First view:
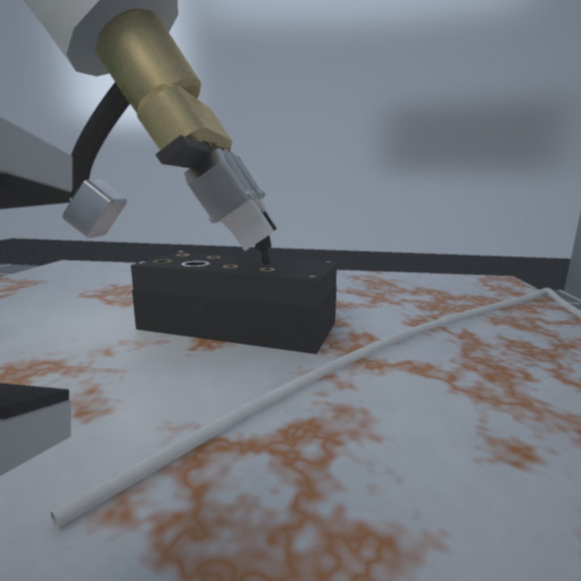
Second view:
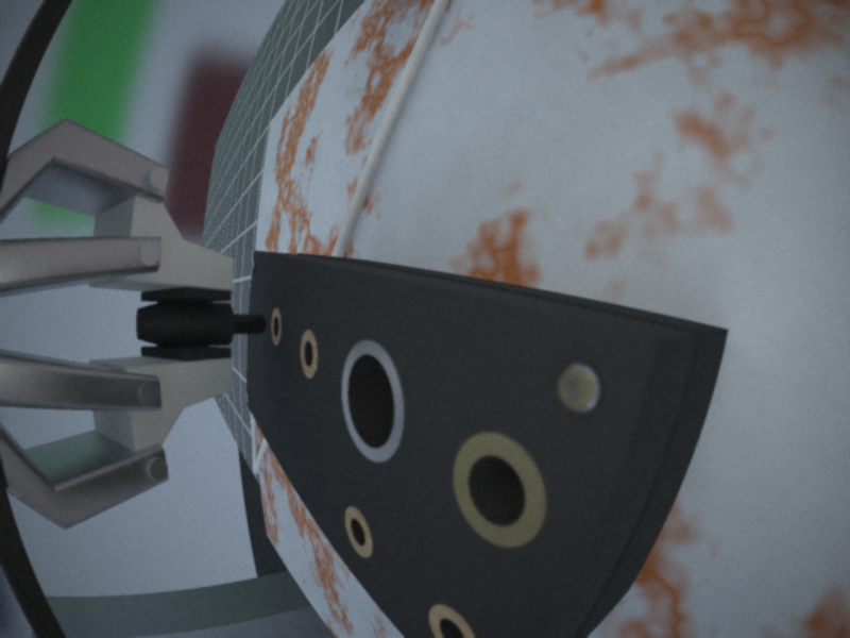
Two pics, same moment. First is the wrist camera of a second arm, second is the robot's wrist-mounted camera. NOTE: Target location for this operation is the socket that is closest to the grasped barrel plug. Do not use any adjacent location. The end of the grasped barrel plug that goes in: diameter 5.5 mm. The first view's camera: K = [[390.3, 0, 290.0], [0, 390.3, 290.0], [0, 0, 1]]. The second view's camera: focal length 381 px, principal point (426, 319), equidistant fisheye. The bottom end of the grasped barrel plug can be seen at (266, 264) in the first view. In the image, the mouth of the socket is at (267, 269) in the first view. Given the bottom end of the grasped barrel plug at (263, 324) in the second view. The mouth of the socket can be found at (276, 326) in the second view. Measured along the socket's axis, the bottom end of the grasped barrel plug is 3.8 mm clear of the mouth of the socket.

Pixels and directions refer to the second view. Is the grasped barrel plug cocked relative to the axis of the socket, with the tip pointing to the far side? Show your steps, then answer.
If it were straight, the grasped barrel plug would be seen about 76° from end-on
It's seen about 65° from end-on
Its tail end leans 76 - 65 = 11° to the near side, so its tip points to the far side
Answer: Yes
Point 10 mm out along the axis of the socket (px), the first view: (267, 254)
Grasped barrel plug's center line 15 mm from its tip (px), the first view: (262, 242)
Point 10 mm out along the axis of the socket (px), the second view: (242, 326)
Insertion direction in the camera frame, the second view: [0.79, 0.01, 0.62]
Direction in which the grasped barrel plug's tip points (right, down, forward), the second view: [0.65, 0.01, 0.76]
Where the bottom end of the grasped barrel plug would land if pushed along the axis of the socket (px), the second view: (276, 324)
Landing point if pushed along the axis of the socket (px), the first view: (266, 269)
